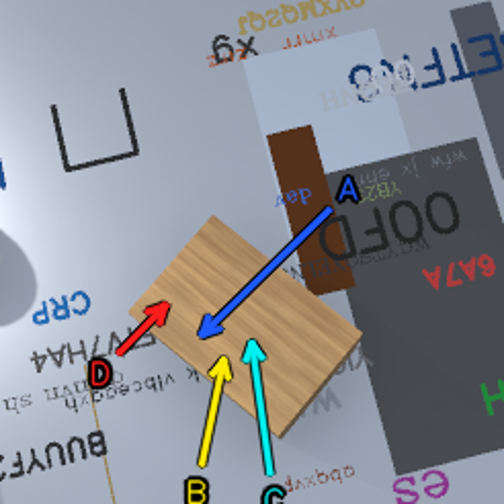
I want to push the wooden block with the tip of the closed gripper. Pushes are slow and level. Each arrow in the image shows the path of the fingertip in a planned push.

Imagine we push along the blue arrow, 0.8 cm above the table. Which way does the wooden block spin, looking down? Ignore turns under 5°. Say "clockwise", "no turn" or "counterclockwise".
counterclockwise
